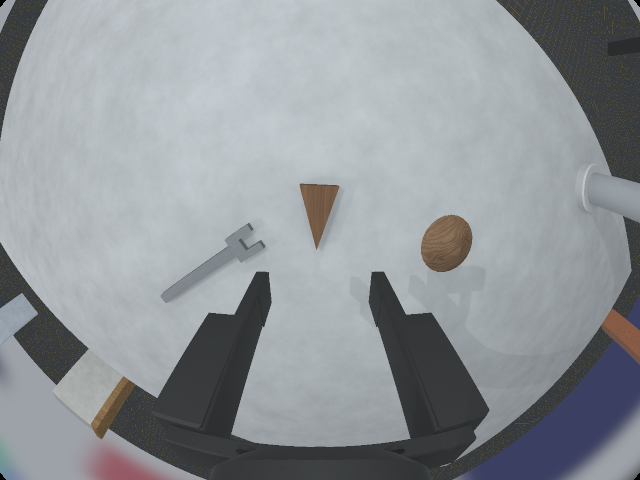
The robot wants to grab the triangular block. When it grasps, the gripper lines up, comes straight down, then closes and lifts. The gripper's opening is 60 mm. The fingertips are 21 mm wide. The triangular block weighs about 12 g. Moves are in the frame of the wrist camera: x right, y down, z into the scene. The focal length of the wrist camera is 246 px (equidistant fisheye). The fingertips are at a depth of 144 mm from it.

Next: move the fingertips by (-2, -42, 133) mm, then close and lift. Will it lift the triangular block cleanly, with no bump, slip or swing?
Yes

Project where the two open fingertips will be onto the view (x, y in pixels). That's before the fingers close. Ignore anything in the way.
(291, 228) and (345, 228)

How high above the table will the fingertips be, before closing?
3 mm

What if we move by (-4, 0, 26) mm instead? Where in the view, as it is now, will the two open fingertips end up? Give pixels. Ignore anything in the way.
(271, 280) and (356, 280)

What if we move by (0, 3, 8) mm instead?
(272, 289) and (367, 289)
